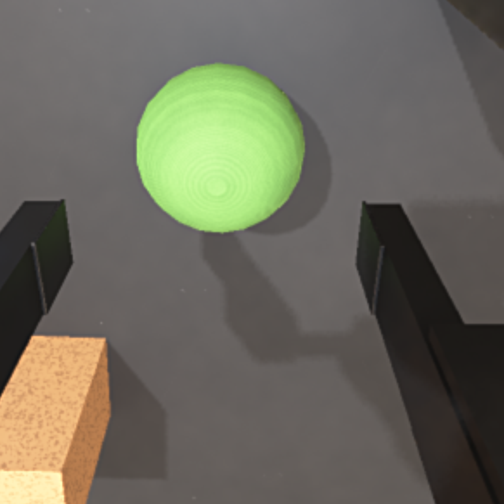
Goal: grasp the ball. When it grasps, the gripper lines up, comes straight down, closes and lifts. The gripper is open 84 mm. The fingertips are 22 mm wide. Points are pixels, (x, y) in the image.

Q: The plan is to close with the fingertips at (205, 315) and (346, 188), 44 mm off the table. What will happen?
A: The fingers miss it, and close on air.
